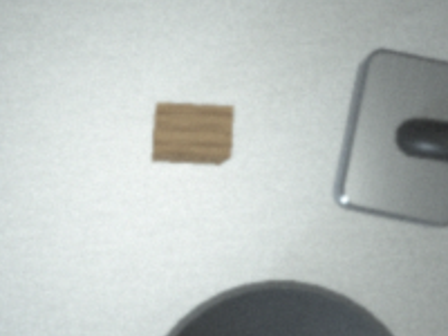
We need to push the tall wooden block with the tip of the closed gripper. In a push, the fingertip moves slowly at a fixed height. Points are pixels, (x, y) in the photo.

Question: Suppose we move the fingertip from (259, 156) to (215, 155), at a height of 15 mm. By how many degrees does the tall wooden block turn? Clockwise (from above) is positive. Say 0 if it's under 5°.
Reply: 11
